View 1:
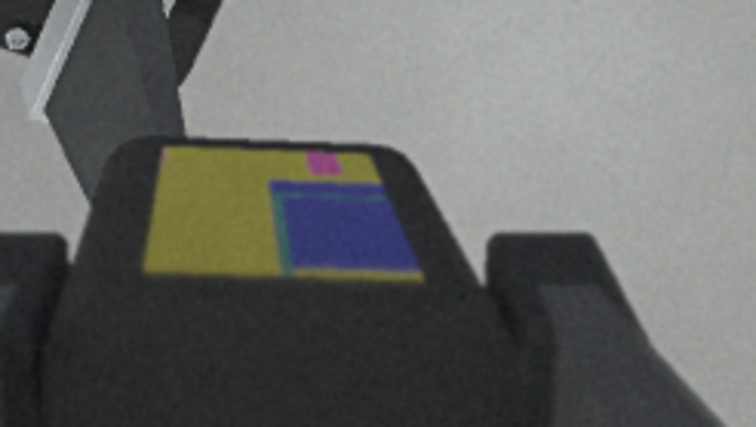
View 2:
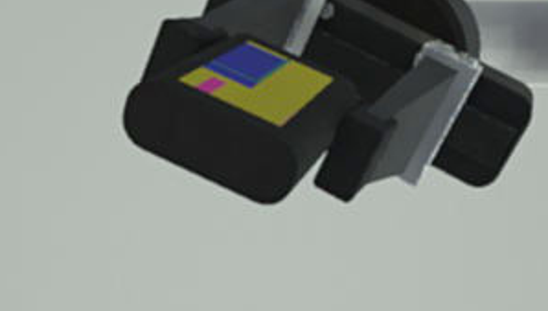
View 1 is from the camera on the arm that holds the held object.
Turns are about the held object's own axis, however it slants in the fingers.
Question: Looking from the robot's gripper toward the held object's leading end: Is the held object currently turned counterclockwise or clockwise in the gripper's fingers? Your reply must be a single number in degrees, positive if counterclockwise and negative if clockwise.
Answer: -3
